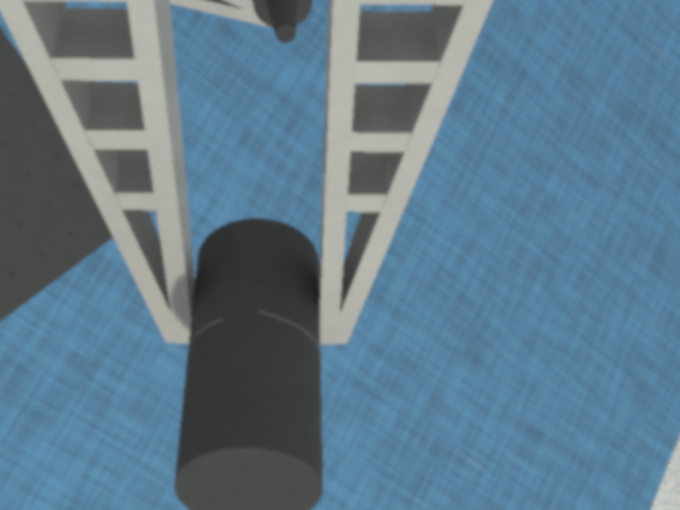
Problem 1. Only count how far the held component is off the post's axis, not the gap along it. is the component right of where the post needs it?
no

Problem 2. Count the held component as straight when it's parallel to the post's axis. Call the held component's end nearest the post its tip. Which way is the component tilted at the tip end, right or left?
Right

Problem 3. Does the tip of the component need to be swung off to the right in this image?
No.
